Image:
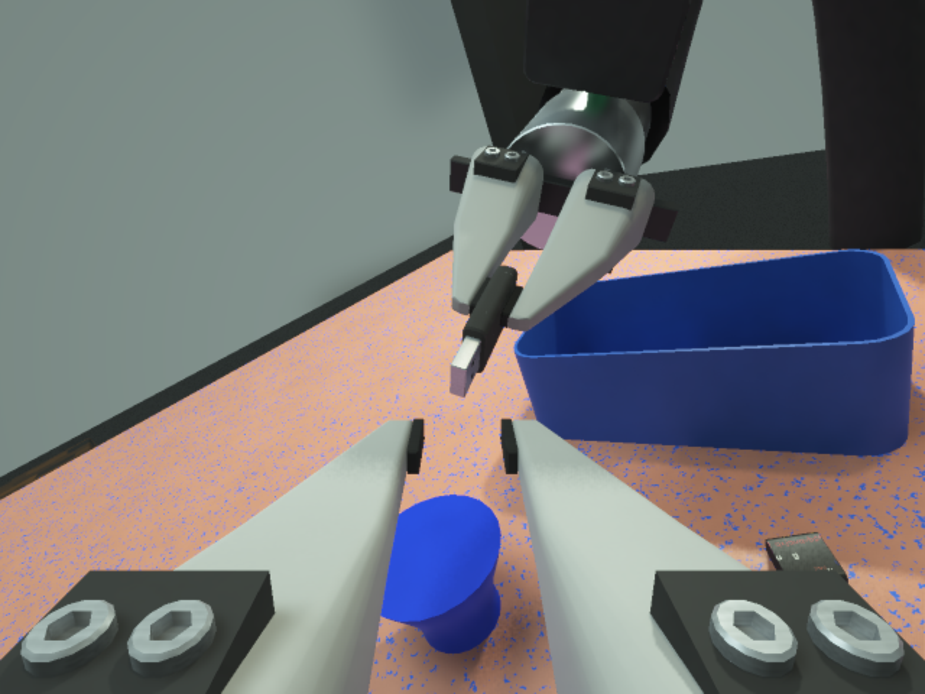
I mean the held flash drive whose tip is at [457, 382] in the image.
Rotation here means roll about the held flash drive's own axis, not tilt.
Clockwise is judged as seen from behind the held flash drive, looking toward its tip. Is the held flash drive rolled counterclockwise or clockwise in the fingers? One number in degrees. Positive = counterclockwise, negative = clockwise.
0
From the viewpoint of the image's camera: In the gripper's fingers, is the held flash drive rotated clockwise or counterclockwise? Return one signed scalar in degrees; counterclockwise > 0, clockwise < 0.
0
